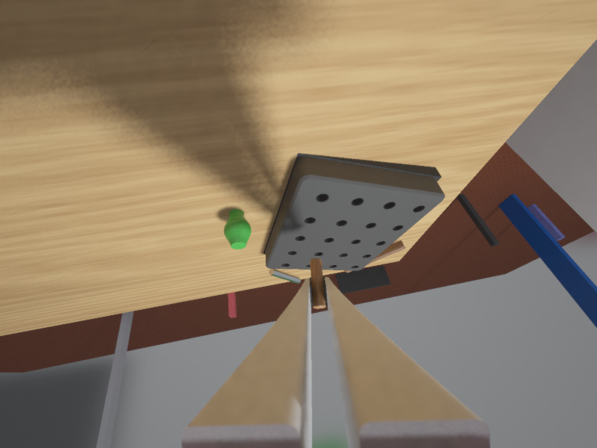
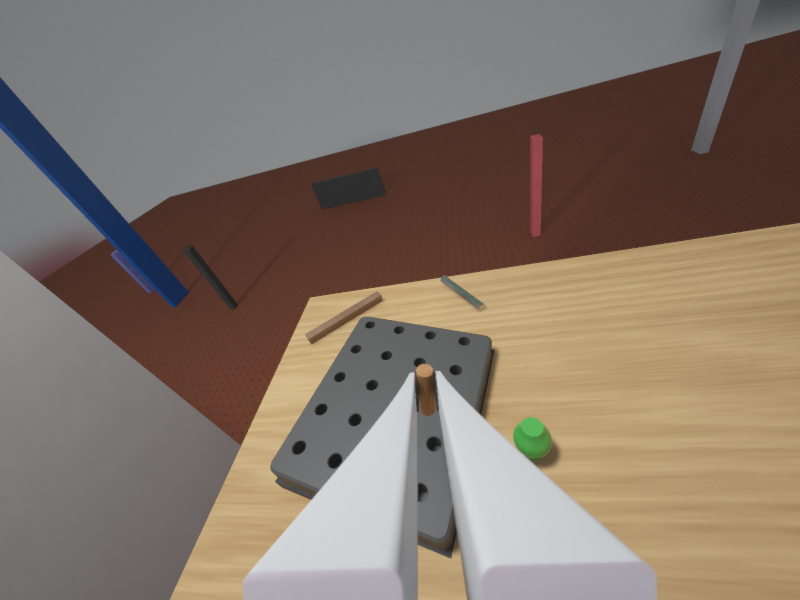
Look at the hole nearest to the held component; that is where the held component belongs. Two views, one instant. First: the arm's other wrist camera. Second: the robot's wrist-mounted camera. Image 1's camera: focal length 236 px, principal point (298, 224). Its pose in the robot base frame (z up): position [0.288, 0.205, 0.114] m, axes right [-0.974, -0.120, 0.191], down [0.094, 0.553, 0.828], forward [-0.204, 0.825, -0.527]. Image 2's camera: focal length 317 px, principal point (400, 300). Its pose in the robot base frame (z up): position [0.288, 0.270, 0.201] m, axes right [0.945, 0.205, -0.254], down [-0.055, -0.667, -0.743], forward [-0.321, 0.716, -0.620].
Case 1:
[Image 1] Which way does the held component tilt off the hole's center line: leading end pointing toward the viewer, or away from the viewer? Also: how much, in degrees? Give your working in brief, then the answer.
If it were straight, the held component would be seen about 65° from end-on
It's seen about 70° from end-on
Its rear end leans 70 - 65 = 5° away from the viewer, so its leading end points toward the viewer
Final answer: toward, 5 deg
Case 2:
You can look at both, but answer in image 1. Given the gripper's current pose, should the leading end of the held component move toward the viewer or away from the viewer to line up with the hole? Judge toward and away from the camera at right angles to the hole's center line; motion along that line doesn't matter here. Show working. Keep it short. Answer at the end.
Image 1: leading end at (315, 259), hole at (309, 221)
Image 2: leading end at (427, 409), hole at (433, 443)
Let g be the gap along the axis, d the offset away from image 1's camera, and s the offset to the right in image 1
s ≈ -0.2 mm
In image 1 it looks 27.5 mm out along the axis: 0.83 g + 0.56 d = 27.5
In image 2 it looks 16.6 mm out along the axis: 0.41 g + 0.91 d + 0.09 s = 16.6
Solving: g = 29.9 mm, d = 4.8 mm
Final answer: toward
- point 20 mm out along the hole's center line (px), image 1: (313, 244)
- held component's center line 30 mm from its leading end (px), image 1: (319, 304)
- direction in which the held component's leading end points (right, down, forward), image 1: [-0.04, -0.87, 0.48]
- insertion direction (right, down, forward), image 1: [-0.10, -0.82, 0.56]
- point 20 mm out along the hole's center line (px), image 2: (430, 427)
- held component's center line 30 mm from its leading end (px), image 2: (424, 372)
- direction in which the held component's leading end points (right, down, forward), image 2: [0.10, 0.79, 0.60]
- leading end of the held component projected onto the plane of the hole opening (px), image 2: (433, 435)
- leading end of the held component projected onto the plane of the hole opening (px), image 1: (310, 224)
